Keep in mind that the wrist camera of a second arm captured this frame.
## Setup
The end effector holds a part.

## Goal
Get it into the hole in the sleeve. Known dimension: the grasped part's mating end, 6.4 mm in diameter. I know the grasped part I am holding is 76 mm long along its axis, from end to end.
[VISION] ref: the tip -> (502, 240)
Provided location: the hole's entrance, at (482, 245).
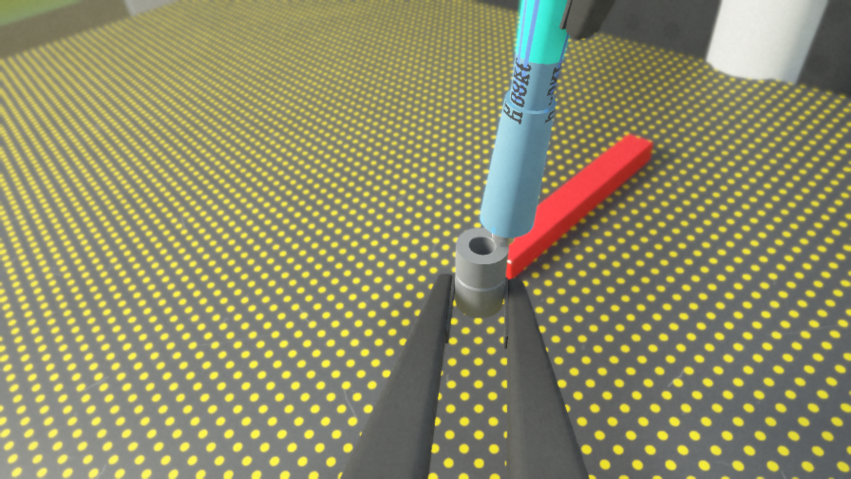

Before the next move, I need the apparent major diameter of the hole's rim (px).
26
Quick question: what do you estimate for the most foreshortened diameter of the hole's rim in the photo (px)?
18
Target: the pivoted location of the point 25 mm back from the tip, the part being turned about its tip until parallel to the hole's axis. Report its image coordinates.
(509, 167)
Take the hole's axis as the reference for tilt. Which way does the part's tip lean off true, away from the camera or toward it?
Away
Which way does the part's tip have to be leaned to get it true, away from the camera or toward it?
Toward
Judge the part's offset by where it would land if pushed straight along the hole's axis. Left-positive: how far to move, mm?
5 mm
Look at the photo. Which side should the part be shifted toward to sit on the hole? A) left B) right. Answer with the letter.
A
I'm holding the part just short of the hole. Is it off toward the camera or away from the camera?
It's off away from the camera.
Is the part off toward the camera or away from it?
away
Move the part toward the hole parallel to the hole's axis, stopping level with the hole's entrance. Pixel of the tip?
(502, 242)
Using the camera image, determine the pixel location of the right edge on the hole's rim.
(495, 246)
